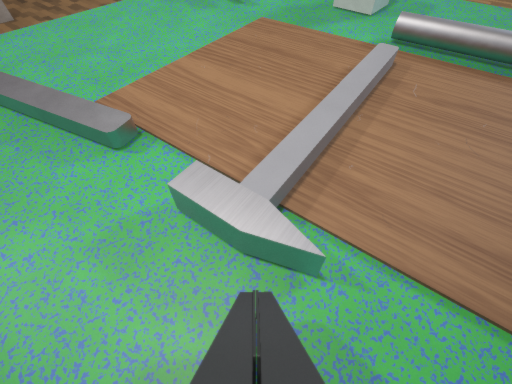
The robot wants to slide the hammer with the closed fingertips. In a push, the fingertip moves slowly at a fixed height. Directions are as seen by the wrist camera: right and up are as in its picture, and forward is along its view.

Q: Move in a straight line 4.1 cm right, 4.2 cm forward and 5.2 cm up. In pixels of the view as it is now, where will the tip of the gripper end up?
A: (327, 185)

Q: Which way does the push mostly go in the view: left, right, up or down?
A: up

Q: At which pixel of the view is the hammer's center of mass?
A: (255, 190)

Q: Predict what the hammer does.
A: It slides, and turns counterclockwise by about 45° (seen from above).
